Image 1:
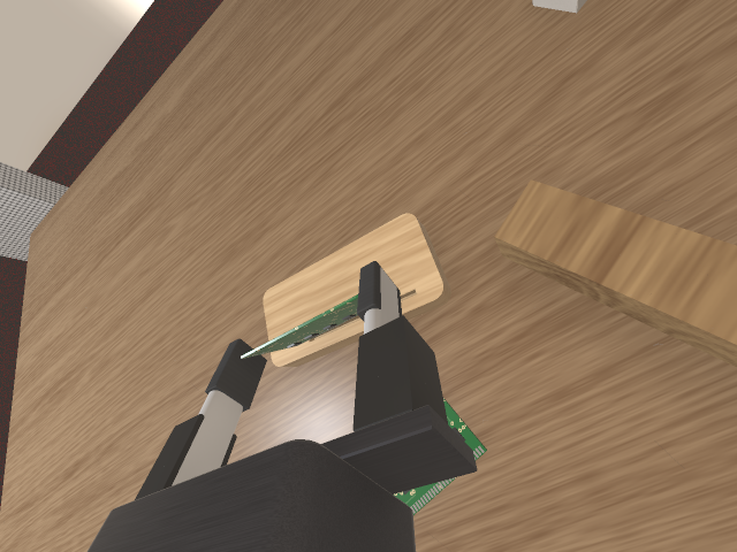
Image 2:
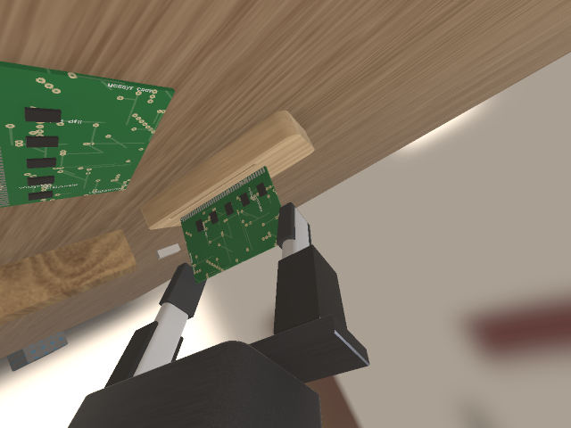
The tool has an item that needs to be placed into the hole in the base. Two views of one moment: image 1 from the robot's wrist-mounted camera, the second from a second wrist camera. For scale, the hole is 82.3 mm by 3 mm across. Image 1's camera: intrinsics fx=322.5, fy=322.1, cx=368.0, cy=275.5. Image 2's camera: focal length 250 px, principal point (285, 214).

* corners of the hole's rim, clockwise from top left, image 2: (168, 219), (253, 164), (255, 165), (171, 219)
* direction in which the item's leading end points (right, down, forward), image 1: [0.38, 0.06, 0.92]
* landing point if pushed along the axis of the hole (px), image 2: (217, 188)
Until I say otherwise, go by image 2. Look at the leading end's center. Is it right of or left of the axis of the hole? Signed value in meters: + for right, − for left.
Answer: +0.006
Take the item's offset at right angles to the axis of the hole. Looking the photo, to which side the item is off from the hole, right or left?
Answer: Right
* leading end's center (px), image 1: (345, 320)
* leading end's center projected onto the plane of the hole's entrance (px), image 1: (349, 321)
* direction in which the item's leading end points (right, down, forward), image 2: [-0.34, -0.89, 0.29]
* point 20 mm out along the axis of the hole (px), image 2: (221, 218)
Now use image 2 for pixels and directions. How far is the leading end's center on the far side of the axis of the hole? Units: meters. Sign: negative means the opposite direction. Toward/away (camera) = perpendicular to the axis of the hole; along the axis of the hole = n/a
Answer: -0.003
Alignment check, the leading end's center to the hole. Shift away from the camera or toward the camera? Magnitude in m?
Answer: 0.003 m away
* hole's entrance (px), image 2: (209, 193)
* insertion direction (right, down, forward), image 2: [-0.45, -0.89, 0.10]
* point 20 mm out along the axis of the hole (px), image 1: (341, 312)
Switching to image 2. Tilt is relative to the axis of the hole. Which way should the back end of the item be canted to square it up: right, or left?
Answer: It should be canted right.
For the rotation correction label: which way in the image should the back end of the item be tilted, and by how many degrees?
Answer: Right, 8°
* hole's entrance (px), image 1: (358, 317)
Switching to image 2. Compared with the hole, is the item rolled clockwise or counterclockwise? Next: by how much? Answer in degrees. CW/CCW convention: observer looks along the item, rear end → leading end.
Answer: 2° counterclockwise
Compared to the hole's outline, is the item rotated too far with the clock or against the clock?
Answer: against
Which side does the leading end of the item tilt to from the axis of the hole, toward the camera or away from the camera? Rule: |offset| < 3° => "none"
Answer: away
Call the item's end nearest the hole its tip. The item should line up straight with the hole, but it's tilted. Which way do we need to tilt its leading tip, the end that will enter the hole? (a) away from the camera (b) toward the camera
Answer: b
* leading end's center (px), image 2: (219, 194)
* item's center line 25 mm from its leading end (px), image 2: (229, 226)
